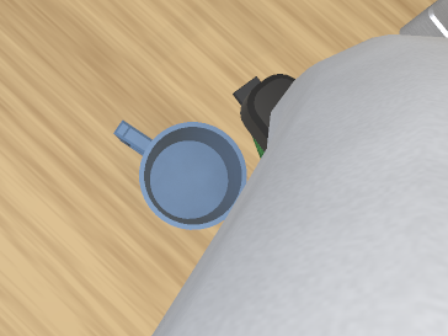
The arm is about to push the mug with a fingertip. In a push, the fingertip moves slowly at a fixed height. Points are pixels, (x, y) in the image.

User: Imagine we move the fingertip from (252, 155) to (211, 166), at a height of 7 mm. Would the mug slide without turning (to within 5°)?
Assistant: Yes.
